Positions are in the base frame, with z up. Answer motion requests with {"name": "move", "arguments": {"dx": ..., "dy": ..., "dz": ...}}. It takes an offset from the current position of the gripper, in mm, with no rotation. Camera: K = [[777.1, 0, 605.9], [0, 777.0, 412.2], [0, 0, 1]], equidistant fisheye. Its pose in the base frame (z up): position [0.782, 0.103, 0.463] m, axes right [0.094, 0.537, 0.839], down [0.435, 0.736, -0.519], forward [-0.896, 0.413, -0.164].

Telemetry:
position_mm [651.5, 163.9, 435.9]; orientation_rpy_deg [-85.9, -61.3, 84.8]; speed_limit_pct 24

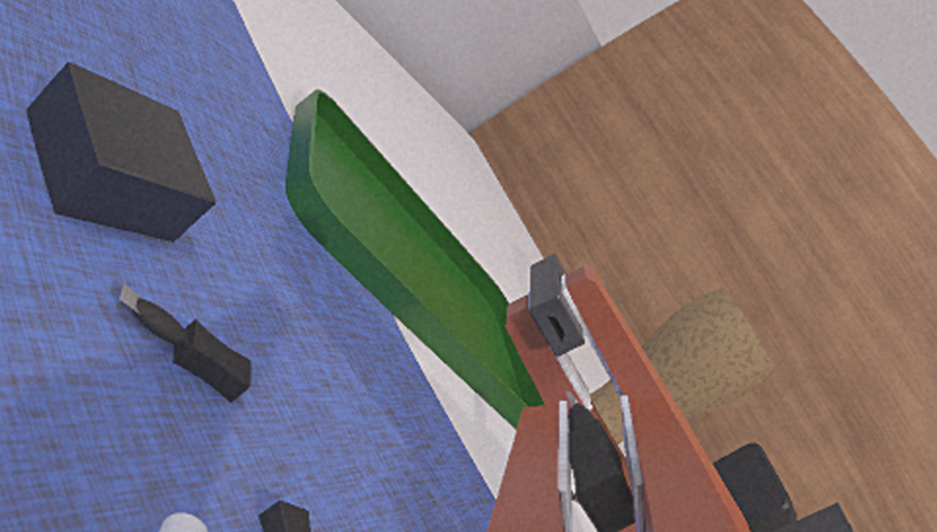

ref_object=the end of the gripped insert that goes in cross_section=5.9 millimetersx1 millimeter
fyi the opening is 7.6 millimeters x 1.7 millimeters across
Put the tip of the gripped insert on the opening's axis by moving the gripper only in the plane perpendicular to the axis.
{"name": "move", "arguments": {"dx": 0.4, "dy": -7.4, "dz": 1.5}}
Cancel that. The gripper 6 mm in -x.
{"name": "move", "arguments": {"dx": -6.0, "dy": 0.0, "dz": 0.0}}
